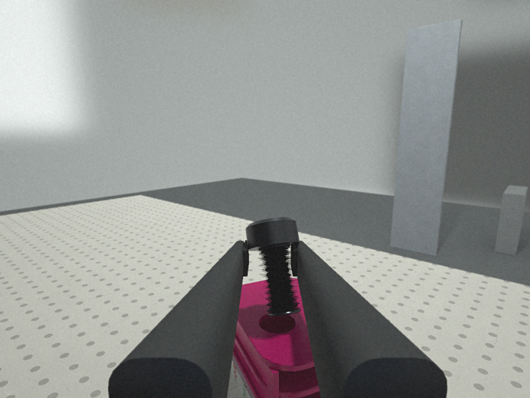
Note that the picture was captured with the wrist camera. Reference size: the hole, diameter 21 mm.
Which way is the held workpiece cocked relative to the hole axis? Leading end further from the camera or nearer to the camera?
nearer
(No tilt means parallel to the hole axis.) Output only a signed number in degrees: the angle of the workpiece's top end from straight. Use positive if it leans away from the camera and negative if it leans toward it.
25
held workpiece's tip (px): (284, 313)
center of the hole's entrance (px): (277, 322)
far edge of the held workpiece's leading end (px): (285, 311)
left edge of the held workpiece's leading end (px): (268, 316)
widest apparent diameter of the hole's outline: 37 px
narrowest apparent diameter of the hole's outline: 21 px
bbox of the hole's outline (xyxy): [258, 312, 295, 333]
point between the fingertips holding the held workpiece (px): (269, 252)
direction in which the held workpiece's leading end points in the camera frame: [0.14, 0.96, -0.24]
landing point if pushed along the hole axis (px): (284, 321)
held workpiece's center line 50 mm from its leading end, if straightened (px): (285, 228)
